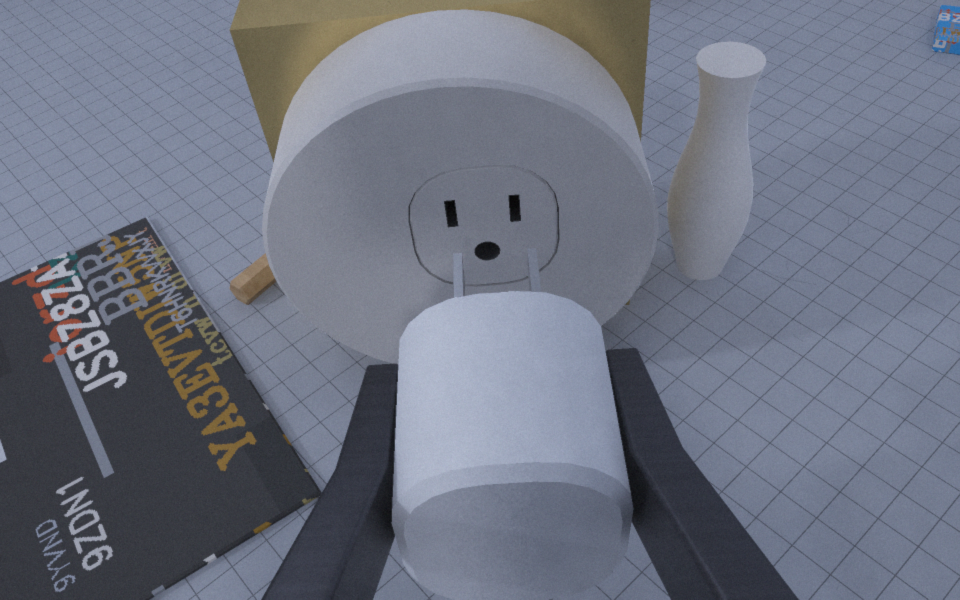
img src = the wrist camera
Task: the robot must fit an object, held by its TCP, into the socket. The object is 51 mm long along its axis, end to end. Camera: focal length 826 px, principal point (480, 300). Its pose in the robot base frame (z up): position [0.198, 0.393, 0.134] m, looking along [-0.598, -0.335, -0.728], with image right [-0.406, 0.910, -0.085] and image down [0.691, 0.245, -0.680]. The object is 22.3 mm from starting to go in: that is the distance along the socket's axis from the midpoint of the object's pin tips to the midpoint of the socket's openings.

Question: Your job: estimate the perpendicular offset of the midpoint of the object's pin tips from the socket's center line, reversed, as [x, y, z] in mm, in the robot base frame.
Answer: [0.8, -1.6, -7.2]
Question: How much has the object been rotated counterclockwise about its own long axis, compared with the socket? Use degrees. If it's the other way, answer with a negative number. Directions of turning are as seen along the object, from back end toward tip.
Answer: -1.4
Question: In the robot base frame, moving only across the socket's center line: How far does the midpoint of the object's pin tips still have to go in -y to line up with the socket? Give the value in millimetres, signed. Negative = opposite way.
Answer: 2
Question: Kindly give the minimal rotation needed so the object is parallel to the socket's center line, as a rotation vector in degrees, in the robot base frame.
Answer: [0, 0, 0]
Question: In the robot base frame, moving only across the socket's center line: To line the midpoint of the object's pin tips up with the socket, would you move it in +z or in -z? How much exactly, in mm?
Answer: -z, 7 mm
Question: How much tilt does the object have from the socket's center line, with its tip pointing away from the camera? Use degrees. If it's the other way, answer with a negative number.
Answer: 0.0
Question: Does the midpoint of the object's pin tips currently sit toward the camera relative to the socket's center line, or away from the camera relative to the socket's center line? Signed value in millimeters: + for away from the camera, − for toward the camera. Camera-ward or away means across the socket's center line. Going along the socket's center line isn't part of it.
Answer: -7
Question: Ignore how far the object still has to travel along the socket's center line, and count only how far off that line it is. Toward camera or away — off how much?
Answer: 7 mm toward the camera.
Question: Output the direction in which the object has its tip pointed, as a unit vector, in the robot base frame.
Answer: [-0.90, -0.44, 0.00]
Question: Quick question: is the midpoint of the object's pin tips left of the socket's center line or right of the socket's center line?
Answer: Right
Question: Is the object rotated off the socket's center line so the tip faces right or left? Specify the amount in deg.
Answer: 0.0°
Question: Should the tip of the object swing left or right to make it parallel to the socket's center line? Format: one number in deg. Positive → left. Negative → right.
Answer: 0.0
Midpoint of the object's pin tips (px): (496, 283)
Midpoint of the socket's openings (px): (485, 230)
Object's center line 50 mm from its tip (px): (513, 543)
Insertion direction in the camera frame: [-0.03, -0.73, 0.68]
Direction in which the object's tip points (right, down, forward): [-0.03, -0.73, 0.68]
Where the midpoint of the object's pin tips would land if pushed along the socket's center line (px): (491, 202)
